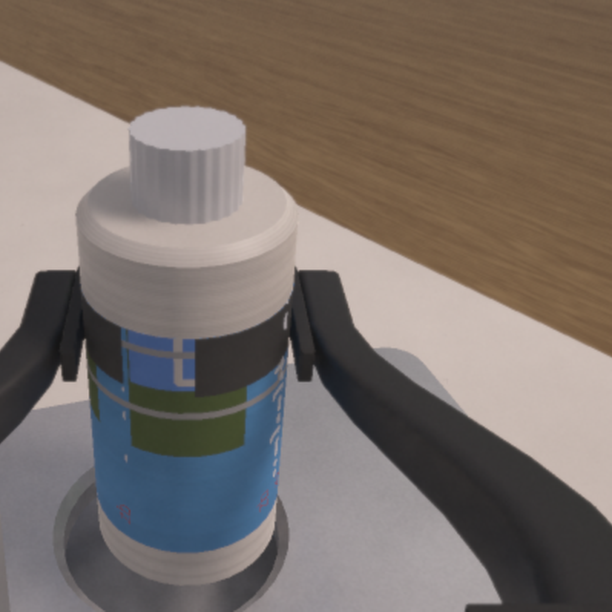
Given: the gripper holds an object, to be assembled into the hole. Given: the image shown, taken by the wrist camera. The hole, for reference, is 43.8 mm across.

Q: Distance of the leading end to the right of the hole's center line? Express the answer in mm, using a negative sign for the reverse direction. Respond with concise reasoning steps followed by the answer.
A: Leading end at (187, 516), hole at (171, 525)
Gap along the axis ≈ 1.6 mm
Pushed straight in, it lands at (187, 522)
Its miss has a component of 15.9 px right
Scale that way ≈ 4.91 px/mm
Offset = 15.9 / 4.91 = 3.2 mm
=> +3.2
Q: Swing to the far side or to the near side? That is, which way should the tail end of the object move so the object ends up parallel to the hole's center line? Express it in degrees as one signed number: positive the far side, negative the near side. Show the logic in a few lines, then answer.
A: If it were straight, the object would be seen about 42° from end-on
It's seen about 42° from end-on
Its tail end leans 42 - 42 = 0°
=> 0
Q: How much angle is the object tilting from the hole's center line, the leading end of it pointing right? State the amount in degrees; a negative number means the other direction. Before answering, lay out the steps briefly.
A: Leading end at (187, 516)
50 mm back along its center line: (187, 314)
If it were straight, that would be at (187, 314)
The difference has a component of 0.0 px right
At about 5.79 px/mm, that's 0.0 / 5.79 = 0.0 mm
Its tail end leans asin(0.0 / 50) = 0° that way
=> 0
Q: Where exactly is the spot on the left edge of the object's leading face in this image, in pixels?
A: (109, 517)
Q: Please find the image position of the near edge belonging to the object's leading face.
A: (188, 583)
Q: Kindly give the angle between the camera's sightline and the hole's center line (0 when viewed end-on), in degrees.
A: 41°
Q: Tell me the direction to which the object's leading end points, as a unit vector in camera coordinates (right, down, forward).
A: [0.00, 0.87, 0.50]
